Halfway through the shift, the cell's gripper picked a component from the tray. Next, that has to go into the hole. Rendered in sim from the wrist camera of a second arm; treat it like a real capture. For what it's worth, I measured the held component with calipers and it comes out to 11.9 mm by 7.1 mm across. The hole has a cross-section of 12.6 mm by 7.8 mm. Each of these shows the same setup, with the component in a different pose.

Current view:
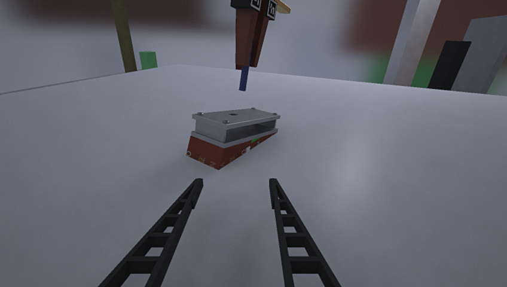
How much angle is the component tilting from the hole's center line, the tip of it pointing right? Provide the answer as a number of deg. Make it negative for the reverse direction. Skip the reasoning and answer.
-1
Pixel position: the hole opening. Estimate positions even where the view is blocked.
(233, 114)
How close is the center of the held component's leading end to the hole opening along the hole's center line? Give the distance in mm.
28 mm

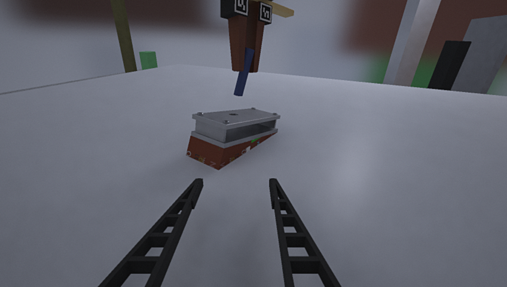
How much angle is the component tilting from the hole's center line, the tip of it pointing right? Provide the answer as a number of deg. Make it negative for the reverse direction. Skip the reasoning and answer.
-7
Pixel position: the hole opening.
(233, 114)
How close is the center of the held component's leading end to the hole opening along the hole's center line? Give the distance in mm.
22 mm

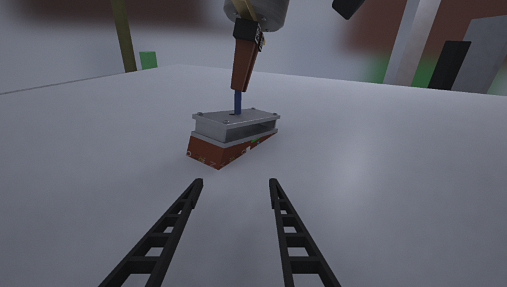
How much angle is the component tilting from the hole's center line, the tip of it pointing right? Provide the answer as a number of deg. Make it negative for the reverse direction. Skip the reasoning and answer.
6
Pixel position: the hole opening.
(233, 114)
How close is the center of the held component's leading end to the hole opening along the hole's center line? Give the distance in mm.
1 mm

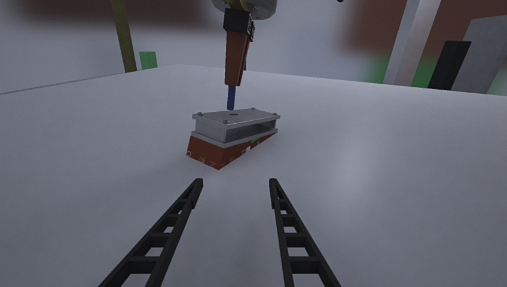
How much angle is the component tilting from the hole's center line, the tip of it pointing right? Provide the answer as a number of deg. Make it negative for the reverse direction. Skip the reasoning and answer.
2
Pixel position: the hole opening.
(233, 114)
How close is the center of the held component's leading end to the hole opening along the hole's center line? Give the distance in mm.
6 mm

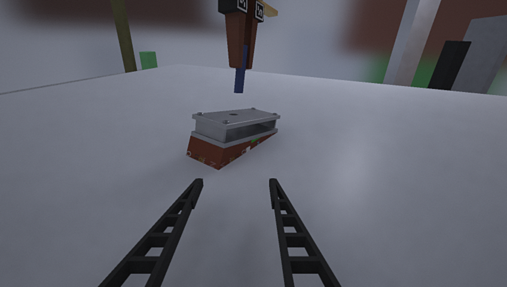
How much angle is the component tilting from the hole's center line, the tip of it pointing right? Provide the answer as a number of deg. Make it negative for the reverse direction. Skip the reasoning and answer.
1
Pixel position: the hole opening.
(233, 114)
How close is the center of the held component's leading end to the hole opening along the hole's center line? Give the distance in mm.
24 mm

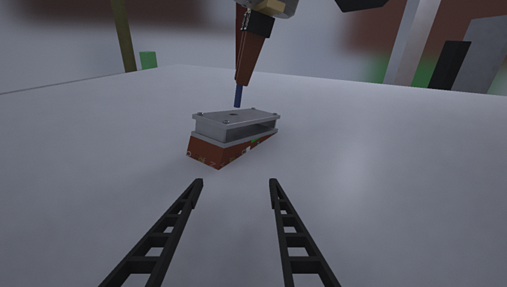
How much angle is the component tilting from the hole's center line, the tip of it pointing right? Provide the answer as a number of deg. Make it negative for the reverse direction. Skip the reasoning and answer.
-1
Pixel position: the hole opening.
(233, 114)
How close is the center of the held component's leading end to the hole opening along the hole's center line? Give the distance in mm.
10 mm

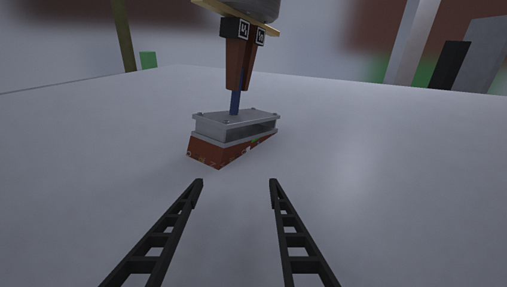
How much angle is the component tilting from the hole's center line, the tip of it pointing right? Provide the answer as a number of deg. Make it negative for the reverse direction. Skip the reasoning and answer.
0
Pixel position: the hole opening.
(233, 114)
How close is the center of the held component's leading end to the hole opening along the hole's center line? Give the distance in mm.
1 mm

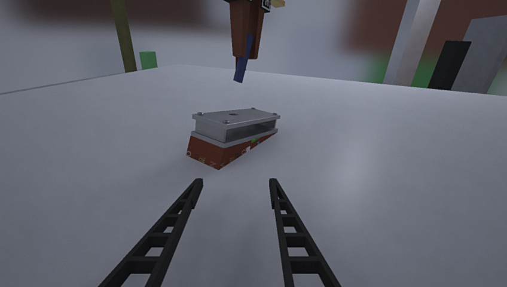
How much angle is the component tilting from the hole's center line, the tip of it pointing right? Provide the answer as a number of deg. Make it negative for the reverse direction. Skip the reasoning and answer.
-7
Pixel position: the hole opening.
(233, 114)
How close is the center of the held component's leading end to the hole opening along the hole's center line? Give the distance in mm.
36 mm
